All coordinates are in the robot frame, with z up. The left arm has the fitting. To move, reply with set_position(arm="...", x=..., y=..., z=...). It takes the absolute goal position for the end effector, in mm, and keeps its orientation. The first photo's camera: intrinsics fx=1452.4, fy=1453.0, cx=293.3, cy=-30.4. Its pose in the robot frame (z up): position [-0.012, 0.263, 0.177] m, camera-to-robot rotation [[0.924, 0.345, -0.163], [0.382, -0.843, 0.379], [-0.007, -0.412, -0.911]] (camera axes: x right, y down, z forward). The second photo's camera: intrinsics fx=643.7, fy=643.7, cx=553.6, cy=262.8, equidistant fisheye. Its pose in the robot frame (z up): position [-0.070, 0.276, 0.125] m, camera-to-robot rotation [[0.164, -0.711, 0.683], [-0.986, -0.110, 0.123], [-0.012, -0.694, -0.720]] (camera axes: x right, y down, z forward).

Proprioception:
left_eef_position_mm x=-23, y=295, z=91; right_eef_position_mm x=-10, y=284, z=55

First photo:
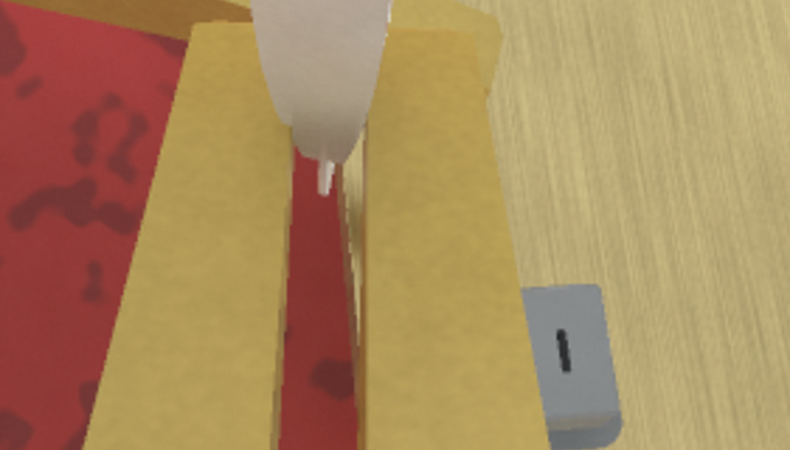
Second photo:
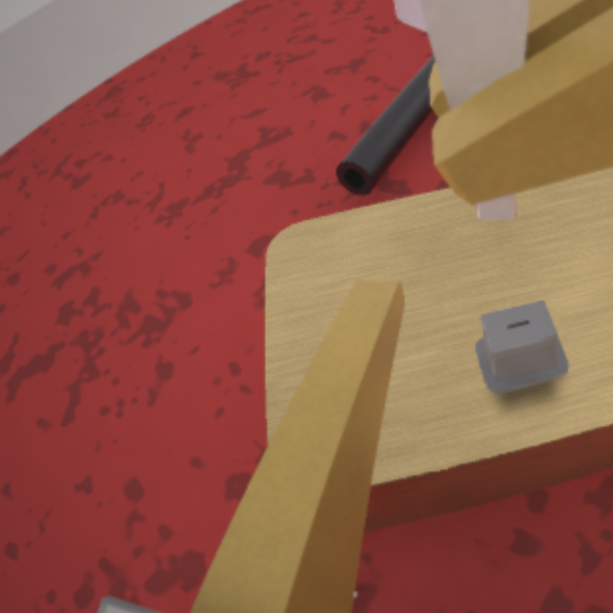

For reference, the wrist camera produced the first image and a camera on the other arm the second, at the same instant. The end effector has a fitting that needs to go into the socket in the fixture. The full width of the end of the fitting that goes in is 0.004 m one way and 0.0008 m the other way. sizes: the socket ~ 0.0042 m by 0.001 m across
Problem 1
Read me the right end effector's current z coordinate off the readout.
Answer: 55
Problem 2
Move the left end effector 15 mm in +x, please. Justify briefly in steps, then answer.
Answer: Now at x=-23, y=295, z=91
Move by x=15, y=0, z=0
x: -23 + 15 = -8
y: 295 + 0 = 295
z: 91 + 0 = 91
Answer: set_position(arm="left", x=-8, y=295, z=91)
